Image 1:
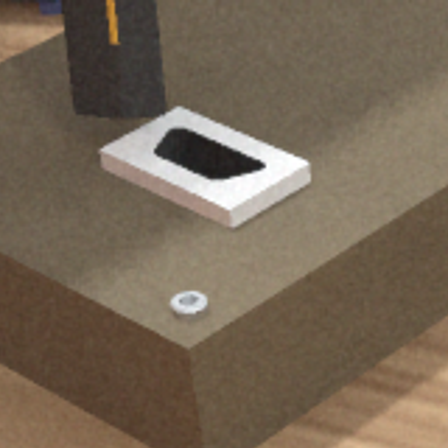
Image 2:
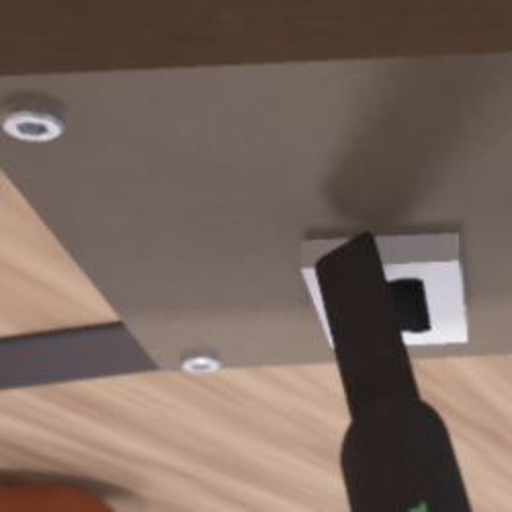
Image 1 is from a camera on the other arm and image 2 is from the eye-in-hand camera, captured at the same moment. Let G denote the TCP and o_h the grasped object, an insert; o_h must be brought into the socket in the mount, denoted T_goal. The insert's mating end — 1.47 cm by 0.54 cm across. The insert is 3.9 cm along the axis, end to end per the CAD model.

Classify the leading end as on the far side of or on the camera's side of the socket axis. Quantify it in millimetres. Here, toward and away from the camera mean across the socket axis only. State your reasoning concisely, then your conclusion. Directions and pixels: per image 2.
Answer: Image 2: leading end at (351, 285), socket at (390, 308)
Image 1: leading end at (114, 114), socket at (203, 156)
Let g be the gap along the axis, d the offset away from image 2's camera, and s the offset to the right in image 2
s ≈ -3.6 mm
In image 2 it looks -2.0 mm out along the axis: 0.95 g + 0.32 d = -2.0
In image 1 it looks 6.2 mm out along the axis: 0.88 g - 0.4 d + 0.28 s = 6.2
Solving: g = 2.3 mm, d = -13.0 mm
Answer: Camera's side, 13.0 mm
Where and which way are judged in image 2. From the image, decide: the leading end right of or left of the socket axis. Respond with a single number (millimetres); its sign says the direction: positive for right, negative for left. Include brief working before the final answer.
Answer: Leading end at (351, 285), socket at (390, 308)
Gap along the axis ≈ 2.3 mm
Pushed straight in, it lands at (351, 259)
Its miss has a component of 39.1 px left
Scale that way ≈ 10.98 px/mm
Offset = 39.1 / 10.98 = 3.6 mm
Answer: -3.6
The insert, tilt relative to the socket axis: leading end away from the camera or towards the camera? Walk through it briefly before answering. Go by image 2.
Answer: If it were straight, the insert would be seen about 70° from end-on
It's seen about 56° from end-on
Its back end leans 70 - 56 = 14° towards the camera, so its leading end points away from the camera
Answer: Away
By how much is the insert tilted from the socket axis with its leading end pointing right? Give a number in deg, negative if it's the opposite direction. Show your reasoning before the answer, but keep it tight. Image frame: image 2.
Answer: Leading end at (351, 285)
10 mm back along its center line: (378, 386)
If it were straight, that would be at (349, 403)
The difference has a component of 28.7 px right
At about 12.35 px/mm, that's 28.7 / 12.35 = 2.3 mm
Its back end leans asin(2.3 / 10) = 13° that way, so its leading end points left
Answer: -13
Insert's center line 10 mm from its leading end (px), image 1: (105, 31)
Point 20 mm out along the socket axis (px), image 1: (182, 2)
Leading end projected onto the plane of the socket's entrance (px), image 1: (117, 130)
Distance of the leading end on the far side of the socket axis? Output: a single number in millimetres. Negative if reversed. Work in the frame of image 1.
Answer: +8.9
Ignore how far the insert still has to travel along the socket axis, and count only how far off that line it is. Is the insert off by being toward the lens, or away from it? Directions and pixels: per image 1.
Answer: Away from the lens, 8.9 mm.
